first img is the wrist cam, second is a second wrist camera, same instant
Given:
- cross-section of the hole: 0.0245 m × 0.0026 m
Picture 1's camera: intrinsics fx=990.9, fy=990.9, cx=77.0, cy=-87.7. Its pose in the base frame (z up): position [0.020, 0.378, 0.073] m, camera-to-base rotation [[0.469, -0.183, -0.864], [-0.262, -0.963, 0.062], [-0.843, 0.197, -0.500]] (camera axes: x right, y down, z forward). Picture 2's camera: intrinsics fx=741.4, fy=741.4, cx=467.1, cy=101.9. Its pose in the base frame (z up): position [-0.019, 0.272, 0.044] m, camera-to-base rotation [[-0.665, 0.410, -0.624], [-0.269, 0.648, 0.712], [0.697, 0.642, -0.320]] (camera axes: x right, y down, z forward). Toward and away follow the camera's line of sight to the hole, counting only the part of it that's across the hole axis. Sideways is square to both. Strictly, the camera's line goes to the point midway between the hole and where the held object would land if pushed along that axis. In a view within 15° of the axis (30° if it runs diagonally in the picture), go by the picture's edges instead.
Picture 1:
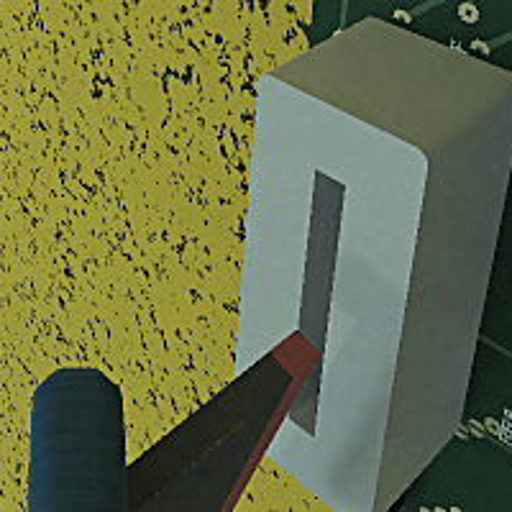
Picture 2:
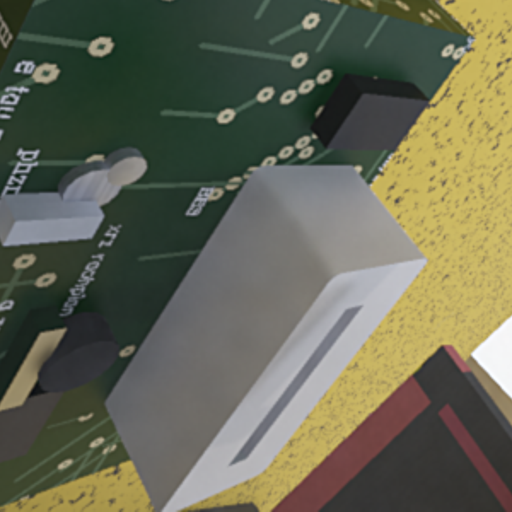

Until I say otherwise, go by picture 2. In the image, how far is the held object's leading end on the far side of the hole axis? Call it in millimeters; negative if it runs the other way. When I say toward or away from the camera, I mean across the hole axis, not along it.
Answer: -4.9

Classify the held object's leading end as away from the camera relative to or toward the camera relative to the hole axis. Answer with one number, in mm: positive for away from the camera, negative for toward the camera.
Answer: -4.9

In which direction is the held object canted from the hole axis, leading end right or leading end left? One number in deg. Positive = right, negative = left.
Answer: 1

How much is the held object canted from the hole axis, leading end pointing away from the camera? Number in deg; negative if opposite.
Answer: -1

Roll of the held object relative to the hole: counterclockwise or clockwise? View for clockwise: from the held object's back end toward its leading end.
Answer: Clockwise

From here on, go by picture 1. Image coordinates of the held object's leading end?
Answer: [256, 439]

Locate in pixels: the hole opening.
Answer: [314, 310]

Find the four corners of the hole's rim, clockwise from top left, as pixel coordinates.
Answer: [315, 168], [345, 185], [313, 438], [287, 417]

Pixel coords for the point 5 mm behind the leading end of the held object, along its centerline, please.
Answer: [209, 480]

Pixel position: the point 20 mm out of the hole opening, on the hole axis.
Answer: [127, 464]

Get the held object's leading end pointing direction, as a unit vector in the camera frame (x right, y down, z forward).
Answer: [0.75, -0.23, 0.63]

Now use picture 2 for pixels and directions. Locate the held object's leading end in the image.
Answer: [355, 432]

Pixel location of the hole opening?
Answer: [293, 388]

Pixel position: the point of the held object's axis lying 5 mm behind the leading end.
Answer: [385, 480]

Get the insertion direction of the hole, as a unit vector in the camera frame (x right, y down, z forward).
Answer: [-0.62, -0.64, 0.46]

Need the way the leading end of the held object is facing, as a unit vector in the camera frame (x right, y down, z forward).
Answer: [-0.60, -0.66, 0.45]

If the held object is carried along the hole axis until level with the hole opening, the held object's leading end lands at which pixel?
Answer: [307, 357]

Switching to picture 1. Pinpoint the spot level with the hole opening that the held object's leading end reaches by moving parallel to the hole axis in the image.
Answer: [326, 375]

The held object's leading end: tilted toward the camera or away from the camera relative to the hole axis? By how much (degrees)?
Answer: Away, 1°
